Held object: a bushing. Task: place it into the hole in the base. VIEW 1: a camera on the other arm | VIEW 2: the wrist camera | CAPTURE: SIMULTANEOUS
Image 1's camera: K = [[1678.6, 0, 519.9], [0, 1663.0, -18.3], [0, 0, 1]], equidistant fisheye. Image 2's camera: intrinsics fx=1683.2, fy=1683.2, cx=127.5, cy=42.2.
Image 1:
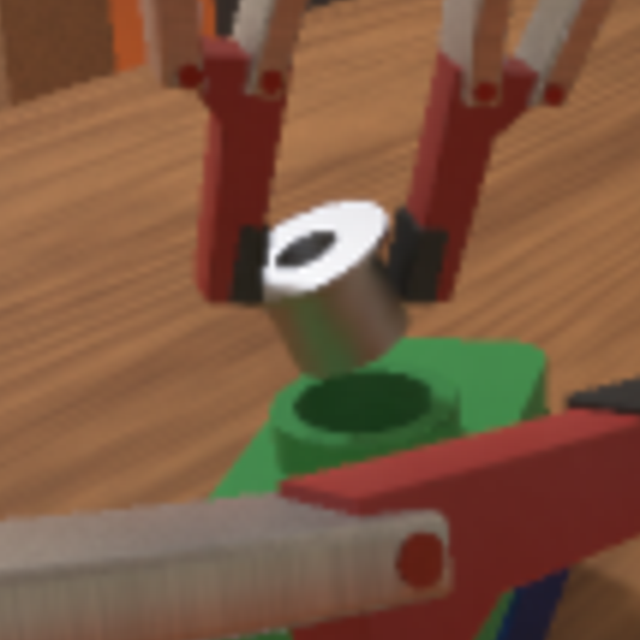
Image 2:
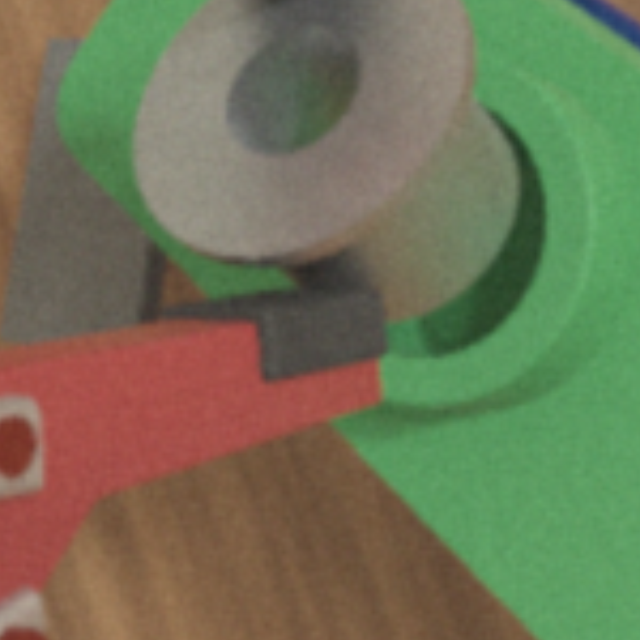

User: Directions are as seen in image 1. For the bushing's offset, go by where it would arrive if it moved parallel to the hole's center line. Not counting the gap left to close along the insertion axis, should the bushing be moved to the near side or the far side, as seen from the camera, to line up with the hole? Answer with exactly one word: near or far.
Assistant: near

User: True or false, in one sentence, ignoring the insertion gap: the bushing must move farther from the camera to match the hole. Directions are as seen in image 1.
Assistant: False, it must not move farther from the camera.

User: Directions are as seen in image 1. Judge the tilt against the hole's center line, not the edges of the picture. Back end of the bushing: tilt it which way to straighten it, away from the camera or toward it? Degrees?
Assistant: Away from the camera, 5.0°

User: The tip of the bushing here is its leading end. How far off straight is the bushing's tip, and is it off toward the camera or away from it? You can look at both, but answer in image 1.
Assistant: 5.0°, away from the camera

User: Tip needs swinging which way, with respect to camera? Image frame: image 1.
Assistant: Toward the camera.

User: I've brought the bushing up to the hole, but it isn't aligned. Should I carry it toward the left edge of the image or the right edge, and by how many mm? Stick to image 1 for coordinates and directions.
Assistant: The right edge, 1.1 mm

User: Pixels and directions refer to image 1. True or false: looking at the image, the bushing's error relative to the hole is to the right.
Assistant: False

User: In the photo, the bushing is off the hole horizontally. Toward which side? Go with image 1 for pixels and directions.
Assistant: The left side

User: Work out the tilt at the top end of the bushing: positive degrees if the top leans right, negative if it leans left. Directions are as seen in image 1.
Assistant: -19.8°

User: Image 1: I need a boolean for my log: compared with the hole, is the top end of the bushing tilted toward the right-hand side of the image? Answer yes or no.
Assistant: no

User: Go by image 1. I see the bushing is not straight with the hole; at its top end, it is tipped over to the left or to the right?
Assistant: It is tipped to the left.
